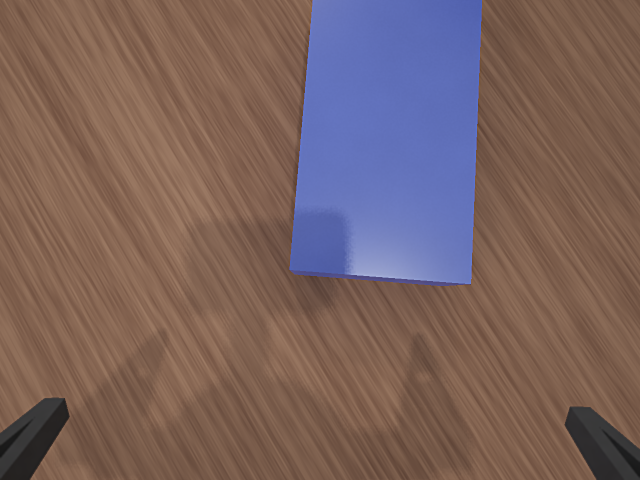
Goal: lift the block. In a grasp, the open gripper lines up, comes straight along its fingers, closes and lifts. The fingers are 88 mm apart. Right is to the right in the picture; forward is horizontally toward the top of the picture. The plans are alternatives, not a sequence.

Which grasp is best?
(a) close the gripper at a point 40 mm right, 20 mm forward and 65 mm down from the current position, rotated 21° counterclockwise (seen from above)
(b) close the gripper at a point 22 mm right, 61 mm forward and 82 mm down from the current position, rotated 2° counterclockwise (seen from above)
(b)
